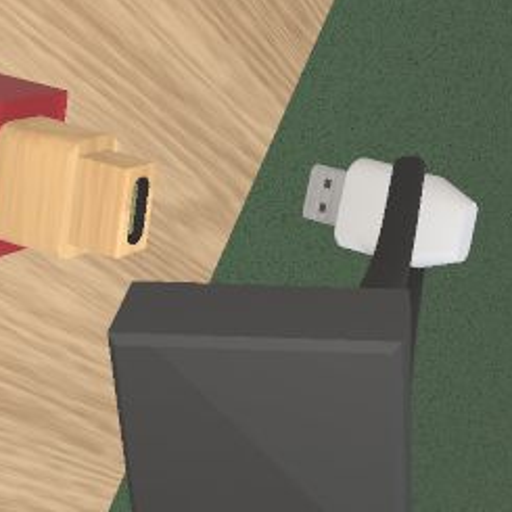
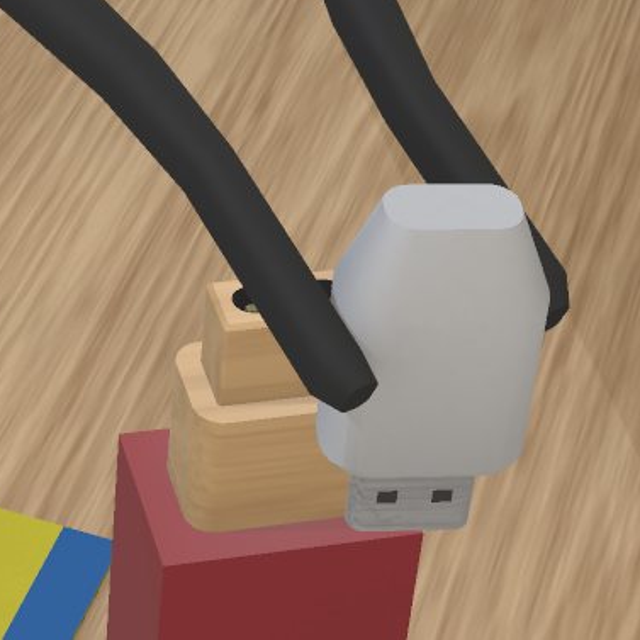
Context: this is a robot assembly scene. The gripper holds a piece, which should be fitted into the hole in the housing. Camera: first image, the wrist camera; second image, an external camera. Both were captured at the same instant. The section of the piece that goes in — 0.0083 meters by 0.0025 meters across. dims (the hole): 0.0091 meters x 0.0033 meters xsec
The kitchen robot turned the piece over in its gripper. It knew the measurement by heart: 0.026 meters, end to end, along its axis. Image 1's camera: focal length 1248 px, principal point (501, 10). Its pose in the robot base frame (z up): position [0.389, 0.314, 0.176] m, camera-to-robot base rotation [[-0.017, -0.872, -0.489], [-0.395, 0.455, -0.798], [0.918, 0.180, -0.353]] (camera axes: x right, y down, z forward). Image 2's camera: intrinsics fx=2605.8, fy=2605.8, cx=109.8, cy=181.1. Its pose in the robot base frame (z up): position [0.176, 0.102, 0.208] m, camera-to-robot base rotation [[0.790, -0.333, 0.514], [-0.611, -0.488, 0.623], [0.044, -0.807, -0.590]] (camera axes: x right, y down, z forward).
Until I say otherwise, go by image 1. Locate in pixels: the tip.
(310, 190)

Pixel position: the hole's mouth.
(138, 210)

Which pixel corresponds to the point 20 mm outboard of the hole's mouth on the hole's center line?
(271, 249)

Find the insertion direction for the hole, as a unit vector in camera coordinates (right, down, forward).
[-0.92, -0.18, 0.35]

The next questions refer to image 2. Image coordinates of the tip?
(405, 520)

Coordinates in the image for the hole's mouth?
(288, 295)

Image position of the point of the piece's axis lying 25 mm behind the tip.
(451, 221)

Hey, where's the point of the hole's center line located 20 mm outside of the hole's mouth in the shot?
(311, 83)

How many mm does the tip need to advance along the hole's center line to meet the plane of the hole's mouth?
7 mm

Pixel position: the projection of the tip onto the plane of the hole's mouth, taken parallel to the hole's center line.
(394, 592)

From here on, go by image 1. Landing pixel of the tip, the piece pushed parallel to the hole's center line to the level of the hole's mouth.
(272, 180)

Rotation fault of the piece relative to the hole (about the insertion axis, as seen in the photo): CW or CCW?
CW

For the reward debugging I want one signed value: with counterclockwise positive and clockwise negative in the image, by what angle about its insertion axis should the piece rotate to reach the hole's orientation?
8°

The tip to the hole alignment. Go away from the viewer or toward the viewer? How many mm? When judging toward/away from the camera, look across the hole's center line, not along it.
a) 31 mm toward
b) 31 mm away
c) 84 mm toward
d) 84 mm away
a

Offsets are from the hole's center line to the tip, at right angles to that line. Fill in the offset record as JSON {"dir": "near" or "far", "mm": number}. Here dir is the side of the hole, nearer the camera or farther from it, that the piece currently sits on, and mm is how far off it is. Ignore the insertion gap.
{"dir": "far", "mm": 31}

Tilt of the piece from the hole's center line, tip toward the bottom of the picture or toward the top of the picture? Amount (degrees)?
0 degrees

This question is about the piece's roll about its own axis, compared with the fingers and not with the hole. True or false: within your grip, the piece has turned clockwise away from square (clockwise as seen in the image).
True

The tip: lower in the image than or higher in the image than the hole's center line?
higher

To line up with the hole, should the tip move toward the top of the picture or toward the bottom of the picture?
down
